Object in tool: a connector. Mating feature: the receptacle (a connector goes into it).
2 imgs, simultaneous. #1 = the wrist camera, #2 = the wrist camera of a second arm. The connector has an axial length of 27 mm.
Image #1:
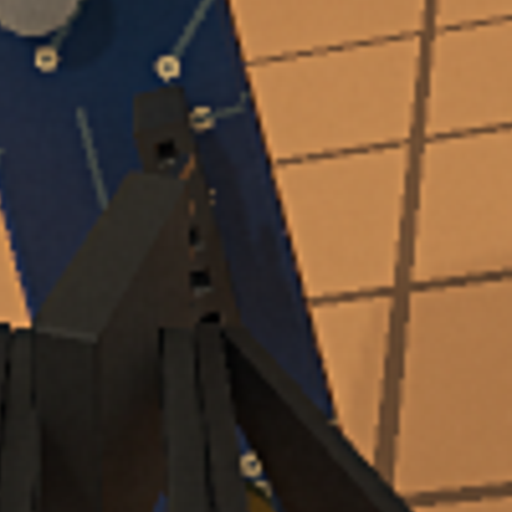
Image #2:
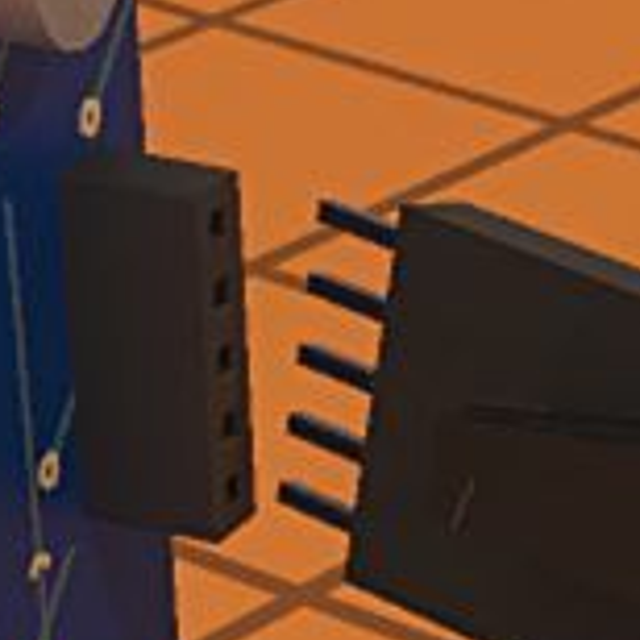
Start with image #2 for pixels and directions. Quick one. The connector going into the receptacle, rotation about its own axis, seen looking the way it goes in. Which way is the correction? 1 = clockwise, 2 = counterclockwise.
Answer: 2
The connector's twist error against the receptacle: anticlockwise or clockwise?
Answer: The twist error is clockwise.
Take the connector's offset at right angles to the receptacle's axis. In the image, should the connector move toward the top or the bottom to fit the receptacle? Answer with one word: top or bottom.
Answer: bottom
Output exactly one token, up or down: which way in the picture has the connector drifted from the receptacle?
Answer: up
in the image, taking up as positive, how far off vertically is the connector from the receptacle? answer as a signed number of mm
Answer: +1.2 mm
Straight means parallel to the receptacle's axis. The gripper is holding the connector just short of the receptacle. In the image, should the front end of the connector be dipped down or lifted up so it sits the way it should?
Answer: down
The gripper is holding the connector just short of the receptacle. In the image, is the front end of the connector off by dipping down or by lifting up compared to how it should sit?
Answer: up
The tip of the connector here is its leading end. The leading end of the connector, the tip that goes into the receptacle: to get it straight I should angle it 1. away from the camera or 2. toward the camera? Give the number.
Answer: 2
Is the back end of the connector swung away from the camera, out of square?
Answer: No
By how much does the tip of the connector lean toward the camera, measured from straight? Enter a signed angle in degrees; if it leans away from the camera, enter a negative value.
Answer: -18°
